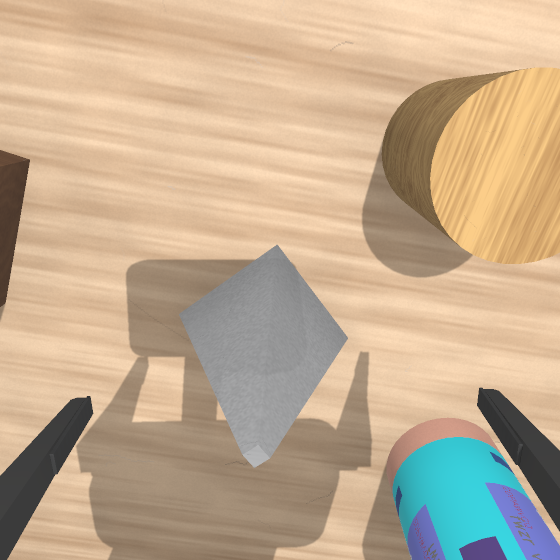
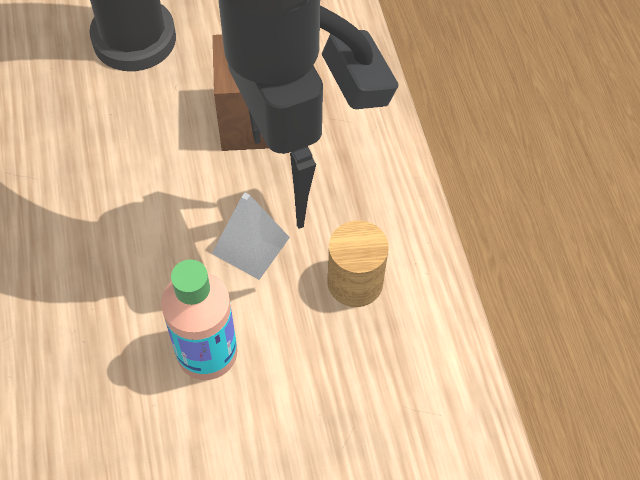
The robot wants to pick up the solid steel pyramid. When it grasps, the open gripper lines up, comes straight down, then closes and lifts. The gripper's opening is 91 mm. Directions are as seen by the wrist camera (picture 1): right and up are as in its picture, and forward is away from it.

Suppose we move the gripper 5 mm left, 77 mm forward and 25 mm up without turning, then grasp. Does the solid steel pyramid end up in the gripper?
No

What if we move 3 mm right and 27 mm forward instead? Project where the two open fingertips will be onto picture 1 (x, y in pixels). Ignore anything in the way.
(136, 382) and (451, 375)

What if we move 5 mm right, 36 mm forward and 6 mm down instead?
(149, 396) and (447, 390)
